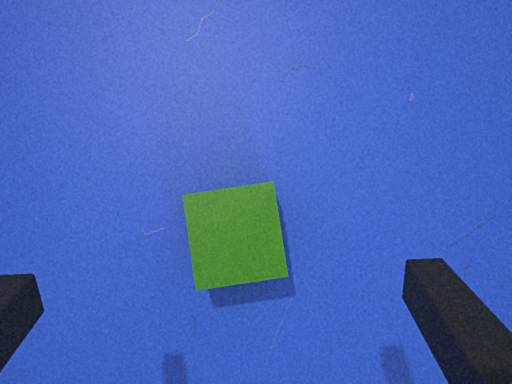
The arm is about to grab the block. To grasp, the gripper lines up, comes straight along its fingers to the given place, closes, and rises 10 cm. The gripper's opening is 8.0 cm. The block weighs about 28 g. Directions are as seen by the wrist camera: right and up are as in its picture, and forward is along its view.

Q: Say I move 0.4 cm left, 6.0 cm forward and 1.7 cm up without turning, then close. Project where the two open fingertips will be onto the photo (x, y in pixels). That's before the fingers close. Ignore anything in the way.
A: (111, 206) and (334, 197)

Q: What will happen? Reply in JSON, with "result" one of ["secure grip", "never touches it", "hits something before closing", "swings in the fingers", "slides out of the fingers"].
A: {"result": "never touches it"}

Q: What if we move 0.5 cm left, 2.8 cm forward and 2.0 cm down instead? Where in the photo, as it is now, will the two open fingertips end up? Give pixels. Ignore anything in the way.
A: (72, 339) and (351, 329)
